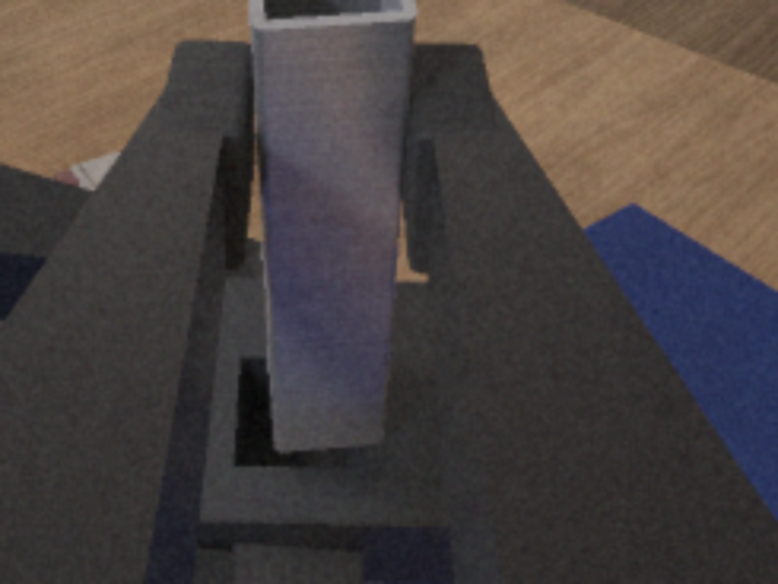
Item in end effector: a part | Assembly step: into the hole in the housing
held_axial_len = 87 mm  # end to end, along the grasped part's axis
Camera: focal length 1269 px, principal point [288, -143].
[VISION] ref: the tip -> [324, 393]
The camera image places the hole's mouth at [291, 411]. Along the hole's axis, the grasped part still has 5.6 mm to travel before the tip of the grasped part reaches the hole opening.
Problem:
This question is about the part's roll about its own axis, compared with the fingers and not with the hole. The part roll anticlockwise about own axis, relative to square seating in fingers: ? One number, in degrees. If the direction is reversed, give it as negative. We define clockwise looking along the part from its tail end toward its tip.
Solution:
6
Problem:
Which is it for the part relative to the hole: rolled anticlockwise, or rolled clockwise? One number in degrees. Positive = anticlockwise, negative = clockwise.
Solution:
6
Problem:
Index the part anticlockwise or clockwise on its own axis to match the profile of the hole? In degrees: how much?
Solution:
Clockwise, 6 degrees
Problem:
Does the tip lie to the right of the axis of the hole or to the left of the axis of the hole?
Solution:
Right
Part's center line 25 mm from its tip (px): [325, 302]
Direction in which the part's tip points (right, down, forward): [0.02, 0.75, 0.67]
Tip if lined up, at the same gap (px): [291, 393]
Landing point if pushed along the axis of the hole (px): [324, 412]
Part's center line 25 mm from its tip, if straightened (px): [325, 302]
